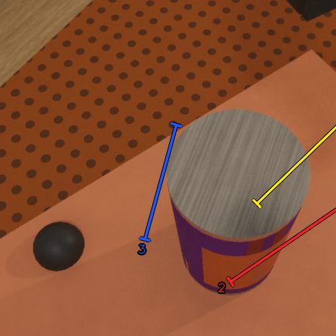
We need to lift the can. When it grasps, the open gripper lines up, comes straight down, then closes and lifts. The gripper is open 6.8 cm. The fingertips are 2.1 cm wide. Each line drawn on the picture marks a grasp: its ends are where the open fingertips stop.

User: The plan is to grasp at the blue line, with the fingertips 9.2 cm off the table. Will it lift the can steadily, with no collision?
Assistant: No.
